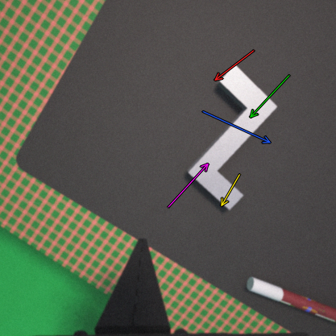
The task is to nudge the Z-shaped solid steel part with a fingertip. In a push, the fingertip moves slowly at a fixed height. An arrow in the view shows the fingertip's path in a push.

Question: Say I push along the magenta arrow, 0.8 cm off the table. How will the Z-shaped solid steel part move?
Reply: It slides along with almost no turn.
